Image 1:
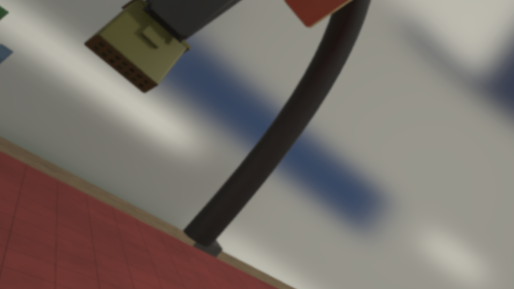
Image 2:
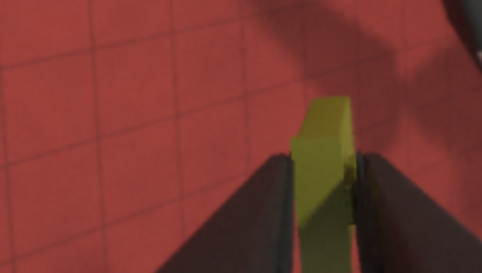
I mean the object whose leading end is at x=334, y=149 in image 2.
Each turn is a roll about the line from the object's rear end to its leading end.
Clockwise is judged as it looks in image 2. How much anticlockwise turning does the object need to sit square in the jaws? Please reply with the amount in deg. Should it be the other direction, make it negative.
-5
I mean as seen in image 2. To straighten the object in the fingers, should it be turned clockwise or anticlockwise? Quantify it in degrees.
clockwise, 5 degrees
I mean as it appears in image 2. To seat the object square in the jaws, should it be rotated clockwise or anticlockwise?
clockwise
